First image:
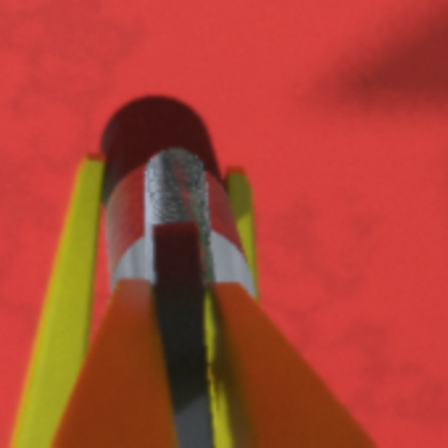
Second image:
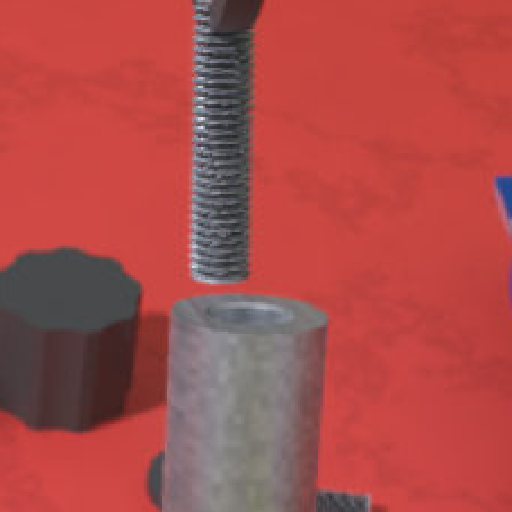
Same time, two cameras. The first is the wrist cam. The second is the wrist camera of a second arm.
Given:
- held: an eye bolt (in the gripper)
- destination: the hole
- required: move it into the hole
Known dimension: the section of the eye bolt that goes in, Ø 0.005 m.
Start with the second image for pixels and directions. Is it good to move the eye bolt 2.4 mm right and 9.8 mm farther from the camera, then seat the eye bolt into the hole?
Not yet. That move goes the wrong way. Swing the eye bolt's tail end 5 degrees farther from the camera, pivoting on its tip. Move the eye bolt 2.4 mm right and 9.8 mm closer to the camera. Then guide it straight in.
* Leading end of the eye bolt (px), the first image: (175, 175)
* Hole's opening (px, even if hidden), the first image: (182, 294)
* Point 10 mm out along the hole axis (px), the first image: (191, 345)
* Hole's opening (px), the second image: (248, 313)
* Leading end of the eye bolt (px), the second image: (220, 276)
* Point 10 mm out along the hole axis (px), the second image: (255, 181)
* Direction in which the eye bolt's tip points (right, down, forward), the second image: [0.01, 0.96, 0.30]
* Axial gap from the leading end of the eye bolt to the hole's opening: 0.3 mm
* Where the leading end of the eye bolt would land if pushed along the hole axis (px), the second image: (220, 280)
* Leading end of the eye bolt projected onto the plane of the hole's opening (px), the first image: (174, 174)
